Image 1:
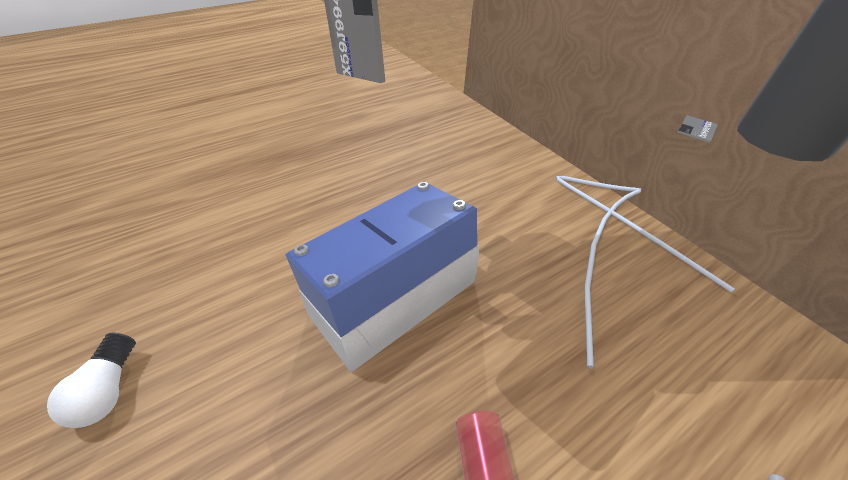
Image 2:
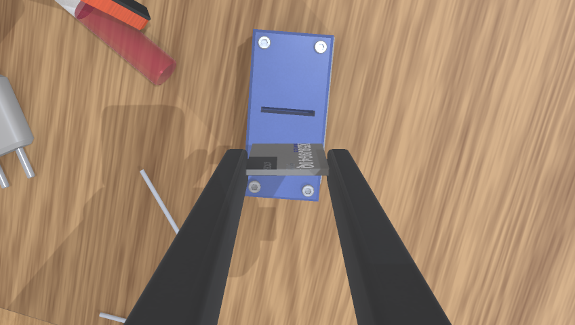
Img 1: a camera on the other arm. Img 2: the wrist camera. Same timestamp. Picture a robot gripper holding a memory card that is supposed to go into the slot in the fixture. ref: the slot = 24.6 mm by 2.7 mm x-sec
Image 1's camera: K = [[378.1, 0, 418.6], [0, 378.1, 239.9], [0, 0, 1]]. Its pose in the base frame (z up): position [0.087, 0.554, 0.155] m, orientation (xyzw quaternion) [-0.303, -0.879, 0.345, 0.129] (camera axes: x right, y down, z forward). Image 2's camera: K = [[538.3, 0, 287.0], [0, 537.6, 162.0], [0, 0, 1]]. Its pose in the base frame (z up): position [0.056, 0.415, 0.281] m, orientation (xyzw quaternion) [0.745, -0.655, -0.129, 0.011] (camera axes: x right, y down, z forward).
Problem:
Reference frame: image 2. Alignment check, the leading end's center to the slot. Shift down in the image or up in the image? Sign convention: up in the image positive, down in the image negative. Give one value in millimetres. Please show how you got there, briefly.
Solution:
Leading end at (287, 146), slot at (287, 111)
Gap along the axis ≈ 61.2 mm
Pushed straight in, it lands at (286, 123)
Its miss has a component of 11.8 px down in the image
Scale that way ≈ 2.19 px/mm
Offset = 11.8 / 2.19 = 5.4 mm
Answer: 5.4

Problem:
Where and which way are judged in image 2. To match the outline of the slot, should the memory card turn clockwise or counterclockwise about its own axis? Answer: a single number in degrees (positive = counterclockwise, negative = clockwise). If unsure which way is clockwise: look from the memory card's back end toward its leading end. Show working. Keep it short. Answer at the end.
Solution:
Across its leading end, its midline runs from (252, 146) to (322, 146)
Matched to the slot, that would run from (252, 143) to (322, 149)
So it's rolled about 4° counterclockwise
Answer: -4

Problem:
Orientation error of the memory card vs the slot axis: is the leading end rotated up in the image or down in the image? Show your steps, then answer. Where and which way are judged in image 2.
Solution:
Leading end at (287, 146)
30 mm back along its center line: (287, 170)
If it were straight, that would be at (288, 164)
The difference has a component of 6.3 px down in the image
At about 3.36 px/mm, that's 6.3 / 3.36 = 1.9 mm
Its back end leans asin(1.9 / 30) = 4° that way, so its leading end points up in the image
Answer: up
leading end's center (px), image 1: (359, 77)
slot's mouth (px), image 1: (377, 231)
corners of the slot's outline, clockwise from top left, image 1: (359, 221), (364, 218), (397, 242), (392, 245)
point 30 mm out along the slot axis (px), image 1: (364, 168)
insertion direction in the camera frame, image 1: [0.10, 0.78, 0.62]
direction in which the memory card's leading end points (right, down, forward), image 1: [0.05, 0.80, 0.59]
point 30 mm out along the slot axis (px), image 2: (288, 119)
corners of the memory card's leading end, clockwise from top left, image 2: (252, 143), (322, 143), (322, 149), (252, 149)
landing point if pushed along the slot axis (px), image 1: (388, 225)

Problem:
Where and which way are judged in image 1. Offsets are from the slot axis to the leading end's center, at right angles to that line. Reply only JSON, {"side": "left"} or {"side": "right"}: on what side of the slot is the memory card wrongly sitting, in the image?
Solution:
{"side": "right"}

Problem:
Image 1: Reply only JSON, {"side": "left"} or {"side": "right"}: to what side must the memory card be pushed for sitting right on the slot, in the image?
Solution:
{"side": "left"}
